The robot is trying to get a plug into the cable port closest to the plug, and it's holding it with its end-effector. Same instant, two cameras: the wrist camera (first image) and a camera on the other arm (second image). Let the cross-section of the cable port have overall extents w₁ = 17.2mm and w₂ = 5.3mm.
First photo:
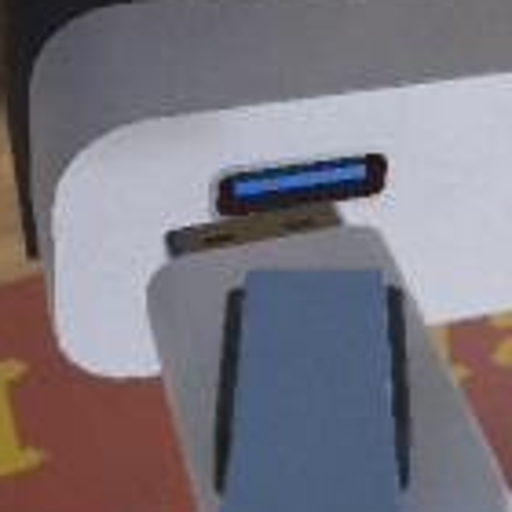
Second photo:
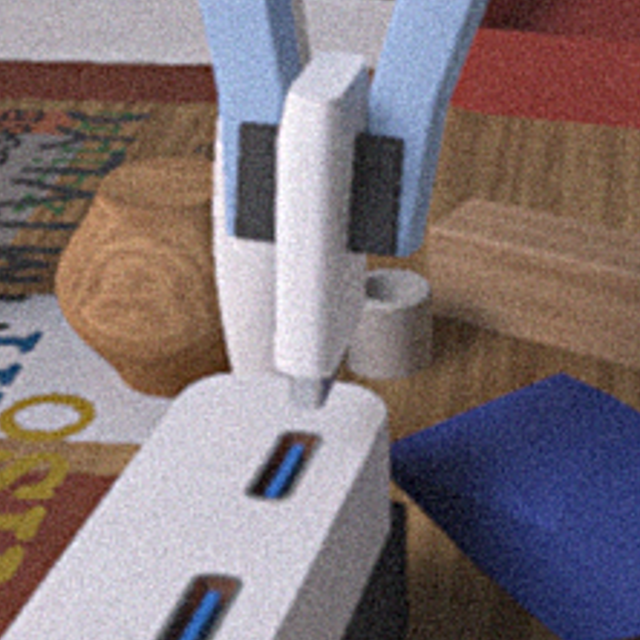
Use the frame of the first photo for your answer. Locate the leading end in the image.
[252, 234]
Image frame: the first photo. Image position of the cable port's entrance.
[303, 185]
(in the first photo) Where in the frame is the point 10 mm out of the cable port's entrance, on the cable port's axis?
[328, 252]
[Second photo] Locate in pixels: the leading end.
[320, 379]
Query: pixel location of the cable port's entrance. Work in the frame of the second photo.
[284, 464]
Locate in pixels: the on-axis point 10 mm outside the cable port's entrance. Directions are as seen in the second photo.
[281, 402]
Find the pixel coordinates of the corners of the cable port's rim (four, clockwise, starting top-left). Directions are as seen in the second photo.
[285, 431], [320, 435], [284, 500], [246, 495]
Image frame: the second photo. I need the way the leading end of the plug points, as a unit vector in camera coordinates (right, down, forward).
[-0.05, 0.84, 0.54]
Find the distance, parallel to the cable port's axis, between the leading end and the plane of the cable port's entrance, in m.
0.010 m
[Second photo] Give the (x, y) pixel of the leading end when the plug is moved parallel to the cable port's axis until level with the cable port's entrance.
[322, 440]
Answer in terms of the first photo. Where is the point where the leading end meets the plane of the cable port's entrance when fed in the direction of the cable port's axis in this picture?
[230, 168]
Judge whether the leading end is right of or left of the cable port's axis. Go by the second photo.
right
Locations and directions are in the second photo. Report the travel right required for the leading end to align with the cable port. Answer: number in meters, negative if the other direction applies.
-0.005
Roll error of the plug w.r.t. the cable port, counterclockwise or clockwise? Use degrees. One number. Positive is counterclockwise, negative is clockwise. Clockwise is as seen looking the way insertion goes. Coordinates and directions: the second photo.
2
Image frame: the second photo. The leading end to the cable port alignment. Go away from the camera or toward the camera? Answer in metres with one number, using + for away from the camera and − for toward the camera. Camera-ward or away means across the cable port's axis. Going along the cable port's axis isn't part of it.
-0.006
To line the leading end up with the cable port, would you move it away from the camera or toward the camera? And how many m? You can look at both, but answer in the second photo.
toward, 0.006 m
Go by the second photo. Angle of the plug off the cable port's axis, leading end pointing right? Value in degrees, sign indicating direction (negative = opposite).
-4
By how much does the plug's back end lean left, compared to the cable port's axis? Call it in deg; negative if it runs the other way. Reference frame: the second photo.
-4
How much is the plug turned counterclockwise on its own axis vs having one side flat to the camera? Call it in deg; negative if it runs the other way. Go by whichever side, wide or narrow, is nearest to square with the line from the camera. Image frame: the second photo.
-14
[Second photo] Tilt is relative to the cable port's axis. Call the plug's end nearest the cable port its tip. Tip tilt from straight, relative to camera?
2° away from the camera.
